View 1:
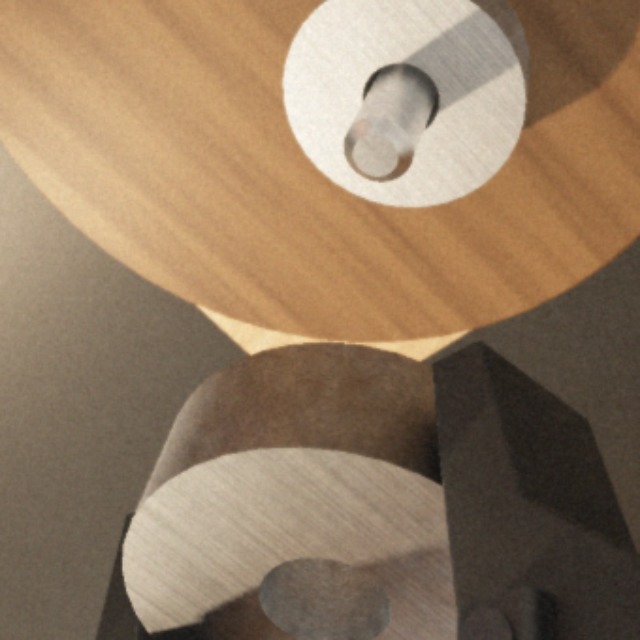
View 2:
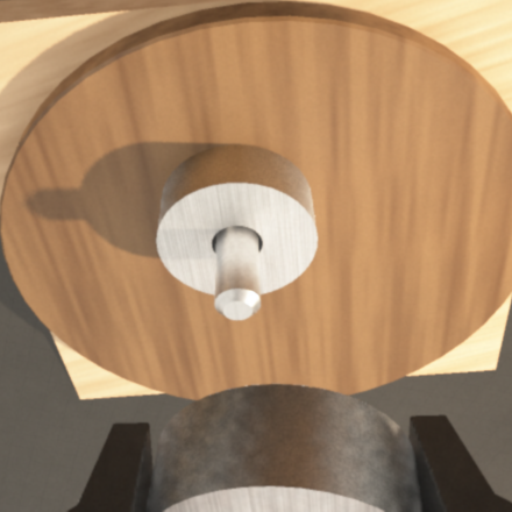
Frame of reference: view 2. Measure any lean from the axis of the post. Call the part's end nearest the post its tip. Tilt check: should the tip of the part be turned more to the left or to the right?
left

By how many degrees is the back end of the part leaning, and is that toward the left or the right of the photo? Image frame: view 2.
5°, toward the left.

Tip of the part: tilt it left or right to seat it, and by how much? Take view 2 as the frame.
Left by 5°

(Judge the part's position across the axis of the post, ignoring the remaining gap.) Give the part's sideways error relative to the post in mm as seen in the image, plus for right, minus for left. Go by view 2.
+7.7 mm

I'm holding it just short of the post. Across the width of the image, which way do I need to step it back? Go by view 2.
To the left.

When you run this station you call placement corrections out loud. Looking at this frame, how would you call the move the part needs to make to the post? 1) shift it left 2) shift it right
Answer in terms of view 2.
1

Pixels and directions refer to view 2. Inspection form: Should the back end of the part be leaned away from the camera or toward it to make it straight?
The back end should be leaned 3° away from the camera.

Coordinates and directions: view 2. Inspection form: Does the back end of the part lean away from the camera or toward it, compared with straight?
The back end leans 3° toward the camera.

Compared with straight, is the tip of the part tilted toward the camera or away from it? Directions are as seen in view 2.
The tip is tilted 3° away from the camera.

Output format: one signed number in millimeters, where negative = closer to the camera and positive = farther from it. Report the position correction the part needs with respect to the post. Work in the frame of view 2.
17.7
